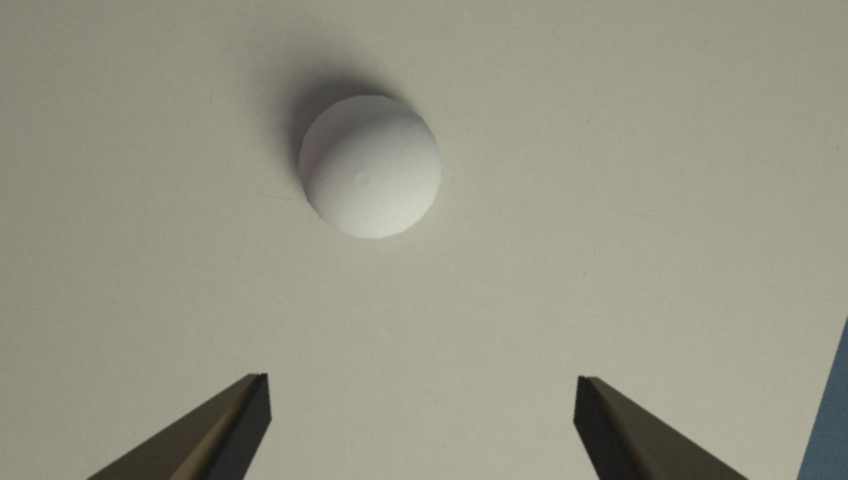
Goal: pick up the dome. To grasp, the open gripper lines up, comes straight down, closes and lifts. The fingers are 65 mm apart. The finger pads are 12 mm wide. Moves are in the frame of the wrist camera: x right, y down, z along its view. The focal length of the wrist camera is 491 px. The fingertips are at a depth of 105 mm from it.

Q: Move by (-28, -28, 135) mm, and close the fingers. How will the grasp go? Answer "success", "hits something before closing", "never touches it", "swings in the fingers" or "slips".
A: never touches it
